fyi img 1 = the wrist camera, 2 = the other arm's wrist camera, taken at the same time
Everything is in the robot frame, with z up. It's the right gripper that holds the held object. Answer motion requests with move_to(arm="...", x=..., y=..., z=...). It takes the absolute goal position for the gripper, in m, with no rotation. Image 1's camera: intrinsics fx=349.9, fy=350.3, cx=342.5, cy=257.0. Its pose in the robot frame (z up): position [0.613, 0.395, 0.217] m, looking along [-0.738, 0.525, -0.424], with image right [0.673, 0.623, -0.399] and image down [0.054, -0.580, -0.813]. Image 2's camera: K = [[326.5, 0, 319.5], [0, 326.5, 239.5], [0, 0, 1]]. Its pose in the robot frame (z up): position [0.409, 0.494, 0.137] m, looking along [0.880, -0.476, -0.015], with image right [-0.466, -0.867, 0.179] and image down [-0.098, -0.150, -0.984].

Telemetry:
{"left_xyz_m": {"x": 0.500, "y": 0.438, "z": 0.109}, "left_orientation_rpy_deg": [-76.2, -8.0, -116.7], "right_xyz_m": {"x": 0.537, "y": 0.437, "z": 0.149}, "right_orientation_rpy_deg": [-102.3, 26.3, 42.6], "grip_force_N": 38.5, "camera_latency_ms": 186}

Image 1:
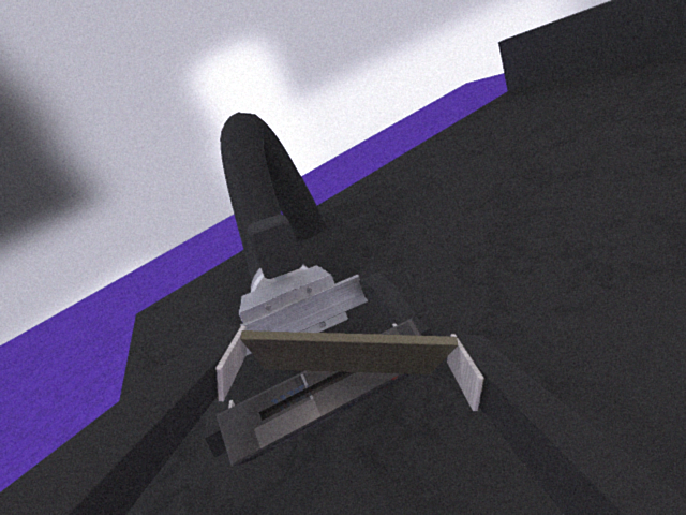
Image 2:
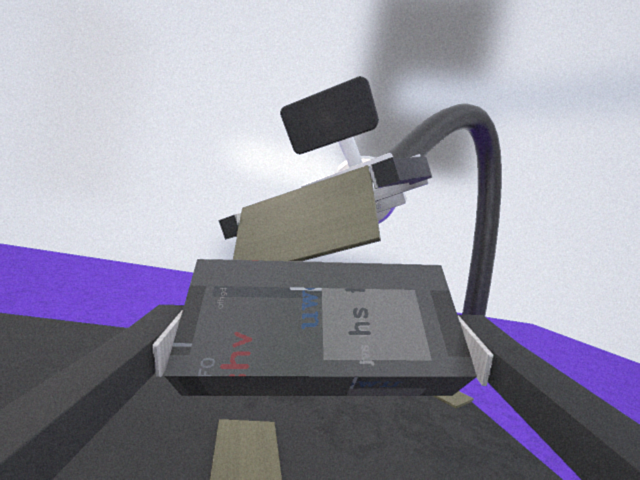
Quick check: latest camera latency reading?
186 ms

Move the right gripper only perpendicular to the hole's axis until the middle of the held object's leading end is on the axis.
move_to(arm="right", x=0.536, y=0.433, z=0.149)
